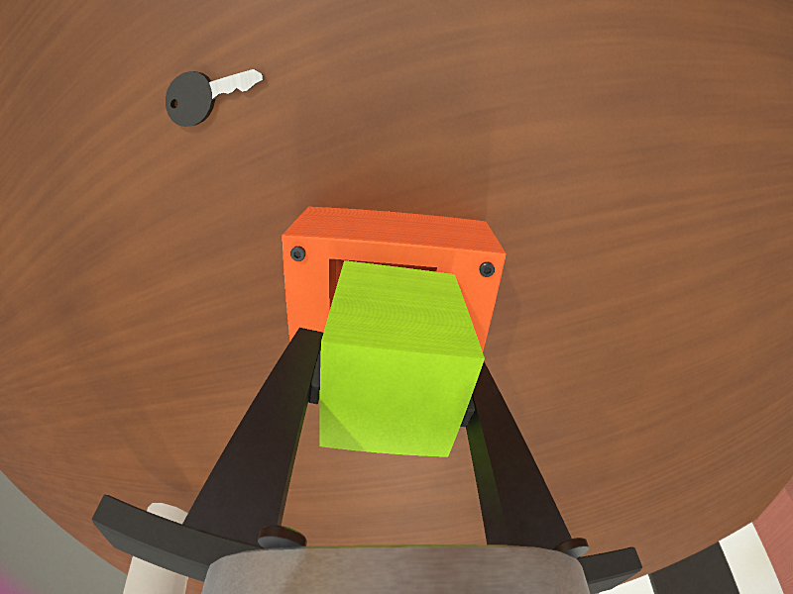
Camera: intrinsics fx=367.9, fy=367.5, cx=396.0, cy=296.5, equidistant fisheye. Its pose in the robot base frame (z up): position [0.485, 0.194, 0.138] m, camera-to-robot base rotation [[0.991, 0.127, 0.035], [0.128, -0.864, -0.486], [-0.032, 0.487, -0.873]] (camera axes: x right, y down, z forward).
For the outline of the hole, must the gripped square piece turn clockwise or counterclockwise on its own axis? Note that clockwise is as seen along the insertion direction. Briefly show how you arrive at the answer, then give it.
Across its leading end, its midline runs from (340, 309) to (443, 320)
Matched to the hole, that would run from (340, 311) to (444, 318)
So it's rolled about 4° clockwise
So: Counterclockwise
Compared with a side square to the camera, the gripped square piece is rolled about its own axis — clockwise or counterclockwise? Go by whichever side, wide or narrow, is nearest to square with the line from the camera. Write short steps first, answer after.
Across its leading end, its midline runs from (340, 309) to (443, 320)
Square to the camera, that would run from (340, 315) to (444, 314)
So it's rolled about 8° clockwise
So: Clockwise
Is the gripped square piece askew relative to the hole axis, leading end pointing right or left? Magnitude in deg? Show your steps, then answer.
Leading end at (392, 315)
30 mm back along its center line: (393, 376)
If it were straight, that would be at (387, 377)
The difference has a component of 5.2 px right
At about 3.97 px/mm, that's 5.2 / 3.97 = 1.3 mm
Its back end leans asin(1.3 / 30) = 2° that way, so its leading end points left
So: Left, 2 deg
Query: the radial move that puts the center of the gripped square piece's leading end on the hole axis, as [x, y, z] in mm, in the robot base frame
[-4.3, -1.2, 0.0]
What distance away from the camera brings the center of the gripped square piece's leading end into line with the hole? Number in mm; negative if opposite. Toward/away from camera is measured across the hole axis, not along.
+1.1
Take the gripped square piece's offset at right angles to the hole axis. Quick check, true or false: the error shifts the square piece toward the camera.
True
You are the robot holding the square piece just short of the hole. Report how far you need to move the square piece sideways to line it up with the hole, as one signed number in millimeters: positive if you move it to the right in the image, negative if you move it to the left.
-4.3 mm
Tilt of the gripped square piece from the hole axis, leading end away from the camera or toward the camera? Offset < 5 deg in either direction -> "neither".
neither
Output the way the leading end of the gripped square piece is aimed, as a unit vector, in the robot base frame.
[-0.04, -0.02, -1.00]
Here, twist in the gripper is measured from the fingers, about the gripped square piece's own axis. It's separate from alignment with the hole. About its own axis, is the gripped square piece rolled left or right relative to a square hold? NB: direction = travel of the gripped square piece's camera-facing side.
Left
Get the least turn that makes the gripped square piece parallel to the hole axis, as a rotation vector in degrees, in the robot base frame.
[1, -2, 0]
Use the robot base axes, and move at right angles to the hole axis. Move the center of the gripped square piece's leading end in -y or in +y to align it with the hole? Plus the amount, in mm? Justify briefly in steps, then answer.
Move right ≈ -4.3 mm, along [1.00, 0.02, 0.00]
Move away from the camera ≈ 1.1 mm, along [0.02, -1.00, 0.00]
y: -4.3 × 0.02 + 1.1 × -1.0 = -1.2 mm
So: -y, 1.2 mm
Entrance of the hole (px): (379, 309)
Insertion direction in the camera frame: [0.03, -0.49, 0.87]
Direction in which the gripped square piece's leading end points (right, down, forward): [-0.01, -0.47, 0.88]
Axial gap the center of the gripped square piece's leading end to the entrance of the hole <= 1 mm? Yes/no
No
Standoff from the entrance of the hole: 4.4 mm
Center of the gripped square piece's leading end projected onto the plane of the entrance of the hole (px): (393, 308)
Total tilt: 3 deg
